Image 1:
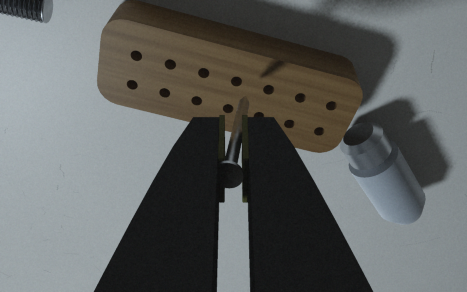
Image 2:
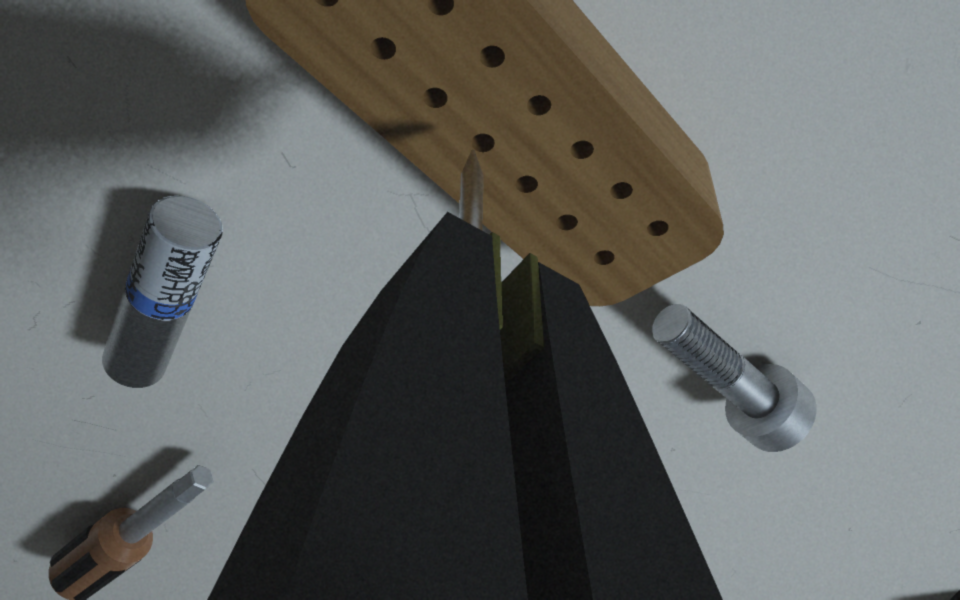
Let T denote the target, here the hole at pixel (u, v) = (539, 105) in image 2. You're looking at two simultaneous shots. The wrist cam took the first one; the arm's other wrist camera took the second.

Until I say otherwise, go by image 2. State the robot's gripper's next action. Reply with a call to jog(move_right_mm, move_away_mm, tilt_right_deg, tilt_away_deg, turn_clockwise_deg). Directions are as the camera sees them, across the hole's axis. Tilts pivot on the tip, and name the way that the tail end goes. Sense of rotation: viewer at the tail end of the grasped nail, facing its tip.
jog(10.7, -3.6, 1, -8, 0)
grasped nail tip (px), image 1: (245, 96)
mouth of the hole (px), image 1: (228, 108)
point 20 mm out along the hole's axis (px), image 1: (224, 141)
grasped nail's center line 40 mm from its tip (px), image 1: (231, 160)
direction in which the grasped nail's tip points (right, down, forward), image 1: [0.12, -0.51, 0.85]
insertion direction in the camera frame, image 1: [0.05, -0.61, 0.79]
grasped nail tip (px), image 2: (472, 150)
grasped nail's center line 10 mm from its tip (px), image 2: (471, 198)
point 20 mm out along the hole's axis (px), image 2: (544, 188)
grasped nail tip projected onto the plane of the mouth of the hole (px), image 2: (473, 125)
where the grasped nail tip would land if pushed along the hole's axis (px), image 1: (245, 86)
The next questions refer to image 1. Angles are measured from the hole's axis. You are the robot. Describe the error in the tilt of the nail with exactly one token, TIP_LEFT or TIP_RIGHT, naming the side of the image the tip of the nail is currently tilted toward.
TIP_RIGHT
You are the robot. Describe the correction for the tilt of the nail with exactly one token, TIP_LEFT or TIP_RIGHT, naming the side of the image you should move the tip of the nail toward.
TIP_LEFT
